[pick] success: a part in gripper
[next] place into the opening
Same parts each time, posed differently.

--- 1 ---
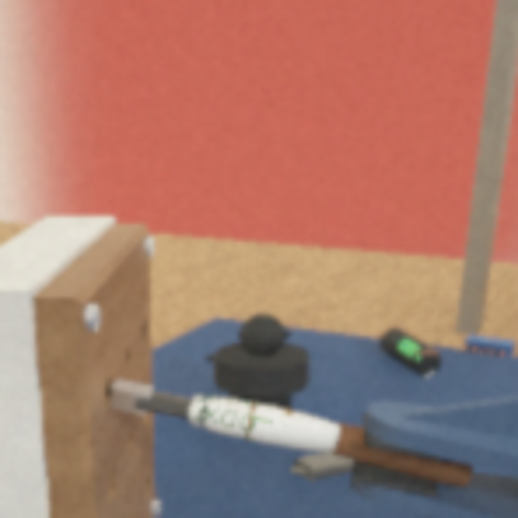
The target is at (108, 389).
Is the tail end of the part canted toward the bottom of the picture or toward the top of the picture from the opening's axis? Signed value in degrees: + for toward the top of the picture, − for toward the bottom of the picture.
-10
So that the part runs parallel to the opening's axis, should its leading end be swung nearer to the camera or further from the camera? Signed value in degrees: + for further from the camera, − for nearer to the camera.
3
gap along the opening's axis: 1 mm

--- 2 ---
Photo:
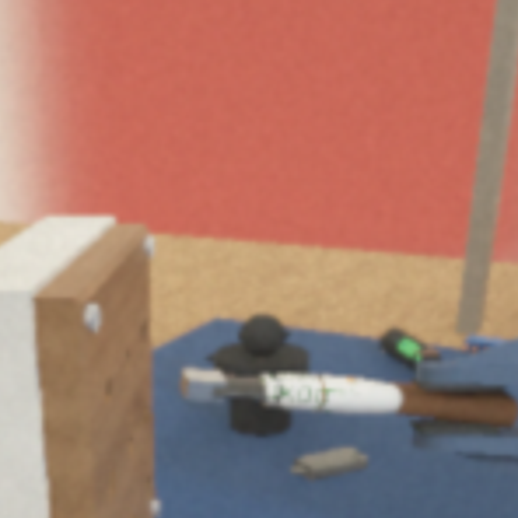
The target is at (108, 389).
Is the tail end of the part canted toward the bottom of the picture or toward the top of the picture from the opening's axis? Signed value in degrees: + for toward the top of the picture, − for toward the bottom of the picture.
-2
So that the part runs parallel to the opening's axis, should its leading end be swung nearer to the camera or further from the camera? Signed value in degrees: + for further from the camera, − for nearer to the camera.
21
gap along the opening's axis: 18 mm

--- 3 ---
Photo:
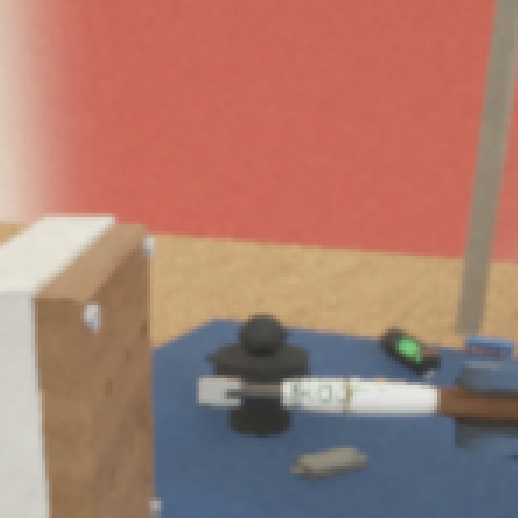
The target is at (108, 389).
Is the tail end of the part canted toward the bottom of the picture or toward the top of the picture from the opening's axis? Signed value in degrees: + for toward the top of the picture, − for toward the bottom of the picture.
-1
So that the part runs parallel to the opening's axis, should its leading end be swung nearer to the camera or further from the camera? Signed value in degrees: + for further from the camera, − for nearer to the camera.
4
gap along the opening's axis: 22 mm

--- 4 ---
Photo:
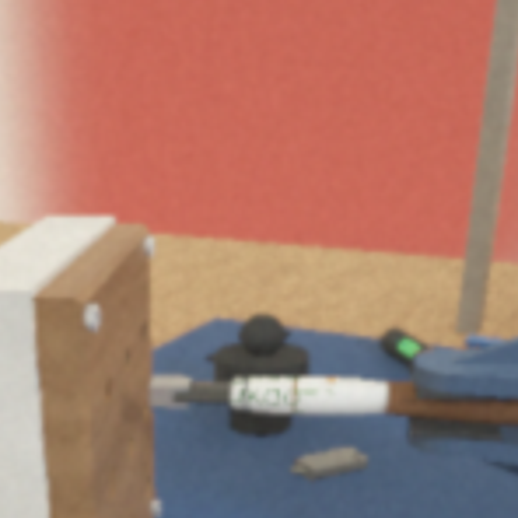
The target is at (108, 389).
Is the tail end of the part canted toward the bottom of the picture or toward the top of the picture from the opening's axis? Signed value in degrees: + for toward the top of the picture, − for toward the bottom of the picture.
0
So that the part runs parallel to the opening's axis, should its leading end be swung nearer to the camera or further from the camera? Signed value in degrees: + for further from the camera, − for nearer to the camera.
0
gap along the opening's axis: 10 mm

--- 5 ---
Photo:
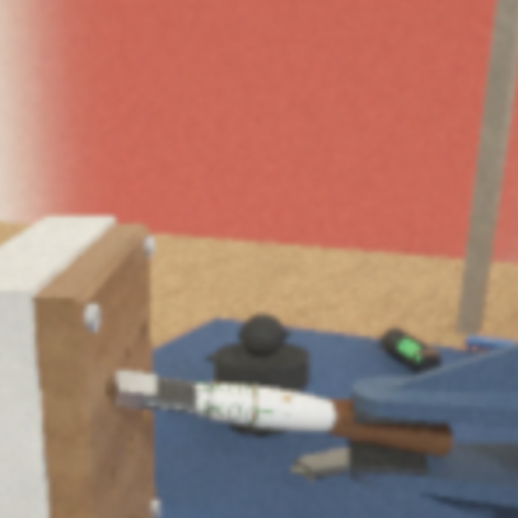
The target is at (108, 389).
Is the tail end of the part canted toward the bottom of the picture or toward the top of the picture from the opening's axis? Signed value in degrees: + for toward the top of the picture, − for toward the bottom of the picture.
-6
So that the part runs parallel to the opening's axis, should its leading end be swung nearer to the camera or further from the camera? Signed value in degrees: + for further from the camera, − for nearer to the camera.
19
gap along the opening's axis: 1 mm

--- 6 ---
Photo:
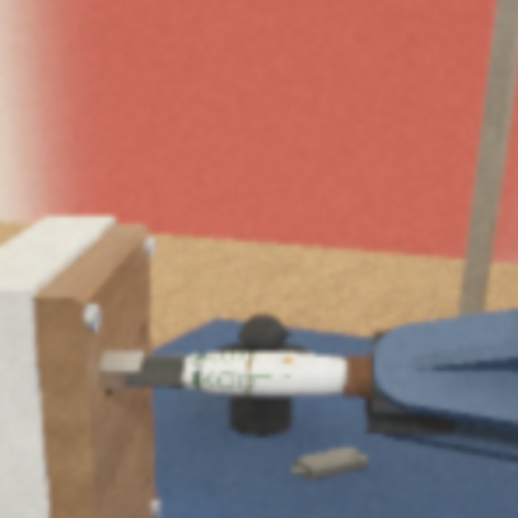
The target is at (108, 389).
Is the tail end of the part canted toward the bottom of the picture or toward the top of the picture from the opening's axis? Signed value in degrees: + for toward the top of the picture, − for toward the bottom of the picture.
0
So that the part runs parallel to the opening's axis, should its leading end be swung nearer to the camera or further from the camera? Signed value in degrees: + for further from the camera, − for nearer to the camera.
0
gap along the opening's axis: 0 mm

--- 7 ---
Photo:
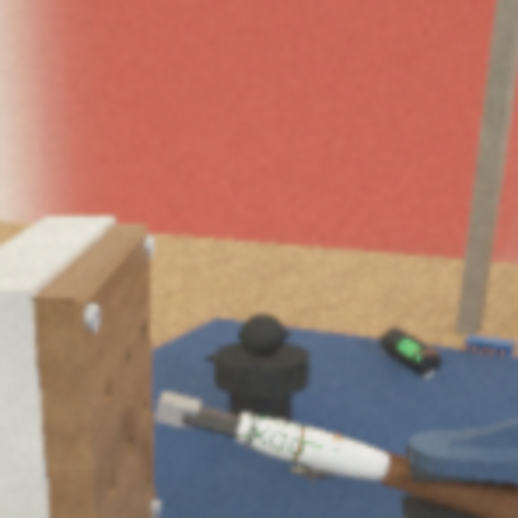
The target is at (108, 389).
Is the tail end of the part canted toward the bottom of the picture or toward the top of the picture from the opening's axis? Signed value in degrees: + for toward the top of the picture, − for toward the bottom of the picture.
-14
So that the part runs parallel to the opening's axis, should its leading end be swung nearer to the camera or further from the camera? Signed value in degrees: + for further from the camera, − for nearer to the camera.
5
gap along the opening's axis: 13 mm

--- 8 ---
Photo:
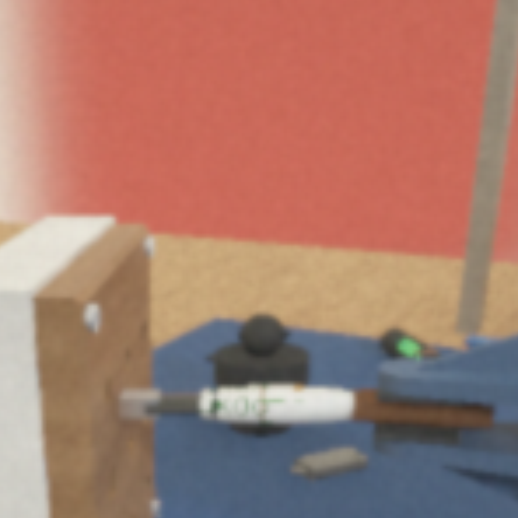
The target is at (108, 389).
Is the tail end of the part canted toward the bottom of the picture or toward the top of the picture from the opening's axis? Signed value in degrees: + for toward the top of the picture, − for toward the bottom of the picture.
1
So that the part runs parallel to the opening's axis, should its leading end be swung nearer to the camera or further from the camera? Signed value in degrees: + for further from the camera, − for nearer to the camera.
3
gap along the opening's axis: 3 mm
